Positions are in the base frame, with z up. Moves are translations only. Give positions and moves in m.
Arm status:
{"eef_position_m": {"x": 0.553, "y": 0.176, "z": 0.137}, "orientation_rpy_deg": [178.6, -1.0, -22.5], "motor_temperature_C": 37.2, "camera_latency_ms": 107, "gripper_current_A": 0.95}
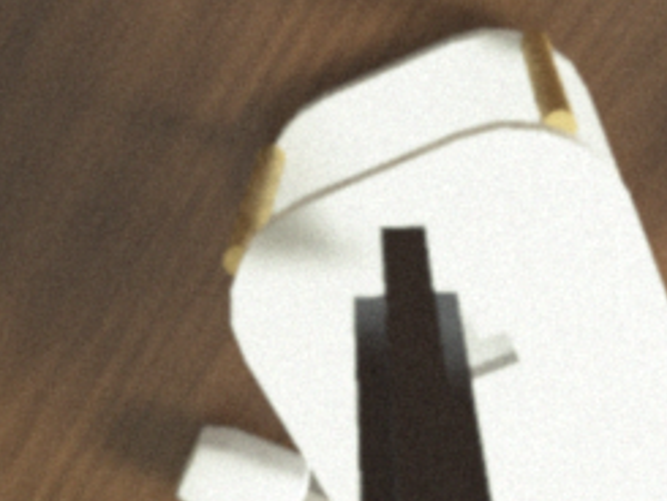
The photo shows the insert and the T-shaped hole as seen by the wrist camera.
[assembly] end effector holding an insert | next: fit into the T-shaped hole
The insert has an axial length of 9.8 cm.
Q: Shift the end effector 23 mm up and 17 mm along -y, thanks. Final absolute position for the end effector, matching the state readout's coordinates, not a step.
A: {"x": 0.553, "y": 0.159, "z": 0.160}
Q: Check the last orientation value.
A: [178.6, -1.0, -22.5]
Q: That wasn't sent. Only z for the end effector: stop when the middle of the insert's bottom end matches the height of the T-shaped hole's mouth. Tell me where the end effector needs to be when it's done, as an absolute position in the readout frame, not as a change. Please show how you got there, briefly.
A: Now at {"x": 0.553, "y": 0.176, "z": 0.137}
Move by {"x": 0.000, "y": 0.000, "z": -0.009}
x: 0.553 + 0.000 = 0.553
y: 0.176 + 0.000 = 0.176
z: 0.137 - 0.009 = 0.128
Answer: {"x": 0.553, "y": 0.176, "z": 0.128}
